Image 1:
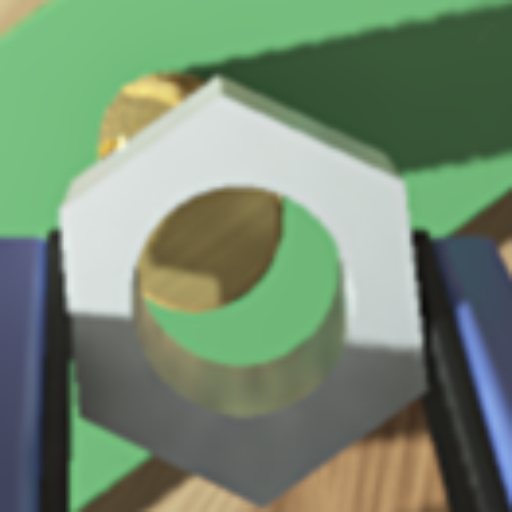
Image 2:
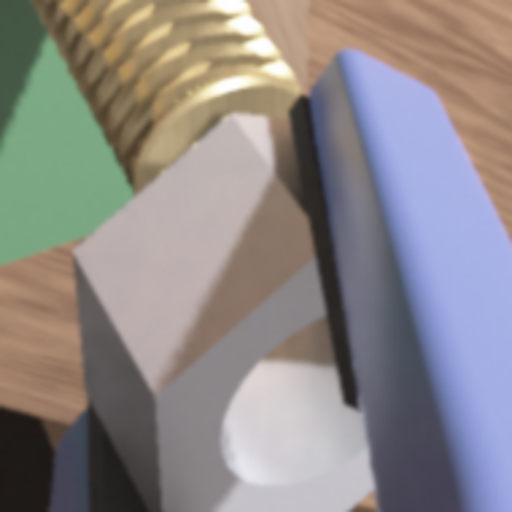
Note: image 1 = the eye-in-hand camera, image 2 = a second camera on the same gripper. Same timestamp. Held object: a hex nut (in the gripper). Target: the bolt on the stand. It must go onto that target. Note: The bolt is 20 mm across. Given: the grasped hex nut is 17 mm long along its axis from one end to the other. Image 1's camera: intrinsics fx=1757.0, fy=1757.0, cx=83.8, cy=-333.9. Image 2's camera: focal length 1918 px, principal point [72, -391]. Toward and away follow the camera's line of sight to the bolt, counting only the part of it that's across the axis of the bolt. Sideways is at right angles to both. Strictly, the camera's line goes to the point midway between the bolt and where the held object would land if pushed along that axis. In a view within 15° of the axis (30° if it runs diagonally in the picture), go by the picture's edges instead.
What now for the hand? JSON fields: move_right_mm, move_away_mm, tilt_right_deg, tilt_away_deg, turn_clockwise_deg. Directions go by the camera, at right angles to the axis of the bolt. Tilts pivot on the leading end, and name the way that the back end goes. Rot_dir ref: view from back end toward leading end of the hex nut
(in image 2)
{"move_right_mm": 4.2, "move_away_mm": -0.6, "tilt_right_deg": -4, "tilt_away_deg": 1, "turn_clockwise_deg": 0}
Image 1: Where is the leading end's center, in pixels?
[237, 260]
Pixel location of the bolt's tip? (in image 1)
[194, 221]
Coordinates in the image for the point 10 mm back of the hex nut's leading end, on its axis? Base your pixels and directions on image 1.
[239, 282]
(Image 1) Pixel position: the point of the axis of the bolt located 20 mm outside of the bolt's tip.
[207, 265]
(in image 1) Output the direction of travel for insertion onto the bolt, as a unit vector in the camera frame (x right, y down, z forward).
[0.00, 0.10, 0.99]
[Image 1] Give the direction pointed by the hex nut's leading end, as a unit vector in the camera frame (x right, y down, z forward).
[0.07, 0.12, 0.99]
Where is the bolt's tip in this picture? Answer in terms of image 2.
[227, 156]
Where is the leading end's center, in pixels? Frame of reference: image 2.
[234, 256]
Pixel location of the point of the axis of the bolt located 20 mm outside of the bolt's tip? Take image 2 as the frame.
[321, 316]
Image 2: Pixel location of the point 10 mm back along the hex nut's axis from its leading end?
[286, 336]
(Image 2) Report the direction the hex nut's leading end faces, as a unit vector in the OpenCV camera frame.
[-0.40, -0.43, 0.81]
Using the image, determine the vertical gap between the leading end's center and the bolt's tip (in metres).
0.010 m
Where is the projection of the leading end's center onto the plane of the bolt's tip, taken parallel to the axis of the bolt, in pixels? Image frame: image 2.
[192, 182]
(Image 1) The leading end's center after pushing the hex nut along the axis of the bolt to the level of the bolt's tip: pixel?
[229, 239]
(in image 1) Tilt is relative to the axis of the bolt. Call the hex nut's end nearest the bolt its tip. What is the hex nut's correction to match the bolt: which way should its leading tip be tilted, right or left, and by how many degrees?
Left, 4 degrees
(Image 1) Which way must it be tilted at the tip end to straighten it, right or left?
left
